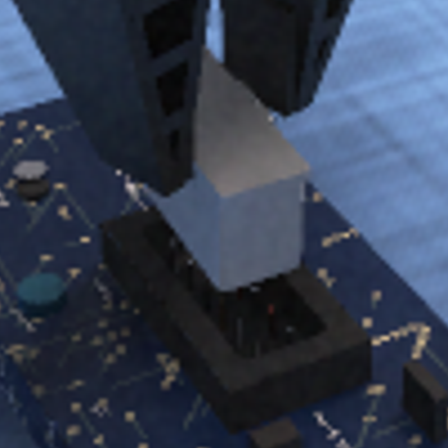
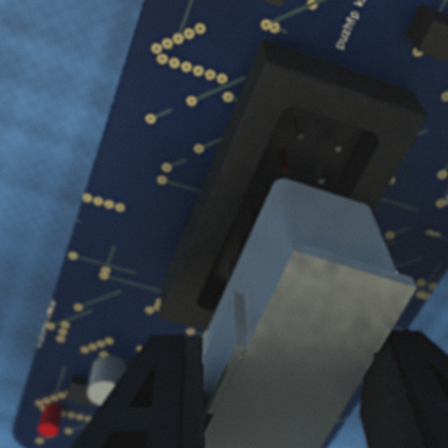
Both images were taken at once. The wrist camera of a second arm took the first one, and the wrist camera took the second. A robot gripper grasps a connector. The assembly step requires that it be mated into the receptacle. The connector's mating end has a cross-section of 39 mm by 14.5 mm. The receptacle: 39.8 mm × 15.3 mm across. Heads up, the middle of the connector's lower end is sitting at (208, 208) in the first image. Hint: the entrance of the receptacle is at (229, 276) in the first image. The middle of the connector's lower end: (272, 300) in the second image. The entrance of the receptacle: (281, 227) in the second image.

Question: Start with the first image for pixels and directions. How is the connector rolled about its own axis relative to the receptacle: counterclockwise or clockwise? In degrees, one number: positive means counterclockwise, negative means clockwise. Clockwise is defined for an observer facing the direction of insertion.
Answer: -0.3
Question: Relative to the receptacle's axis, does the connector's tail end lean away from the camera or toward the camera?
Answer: toward
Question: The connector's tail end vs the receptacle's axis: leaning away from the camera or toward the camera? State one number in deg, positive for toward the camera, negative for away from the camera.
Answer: 3.5
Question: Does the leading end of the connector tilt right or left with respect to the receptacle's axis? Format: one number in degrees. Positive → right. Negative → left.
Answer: -2.3
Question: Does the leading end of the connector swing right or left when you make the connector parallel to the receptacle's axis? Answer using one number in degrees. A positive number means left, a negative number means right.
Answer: -2.3
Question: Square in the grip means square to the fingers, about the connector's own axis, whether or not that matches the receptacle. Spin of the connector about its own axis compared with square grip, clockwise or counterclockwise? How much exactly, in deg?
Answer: clockwise, 20.7°
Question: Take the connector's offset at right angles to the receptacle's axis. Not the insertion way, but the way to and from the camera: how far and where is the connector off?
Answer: 5.8 mm too far from the camera
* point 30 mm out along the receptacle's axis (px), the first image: (224, 122)
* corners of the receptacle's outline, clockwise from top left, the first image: (136, 227), (218, 201), (330, 330), (243, 362)
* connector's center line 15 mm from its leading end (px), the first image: (208, 134)
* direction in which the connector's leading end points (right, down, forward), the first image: [-0.07, 0.83, 0.56]
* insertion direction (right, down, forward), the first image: [-0.03, 0.86, 0.51]
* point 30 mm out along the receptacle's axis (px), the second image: (301, 374)
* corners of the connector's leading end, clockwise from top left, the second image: (276, 175), (373, 206), (268, 404), (183, 382)
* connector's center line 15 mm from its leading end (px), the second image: (282, 371)
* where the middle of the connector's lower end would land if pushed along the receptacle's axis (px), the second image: (268, 259)
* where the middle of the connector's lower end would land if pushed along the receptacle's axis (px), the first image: (210, 256)
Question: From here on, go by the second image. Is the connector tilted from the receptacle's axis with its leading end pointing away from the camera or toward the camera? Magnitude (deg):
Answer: away, 3.9°
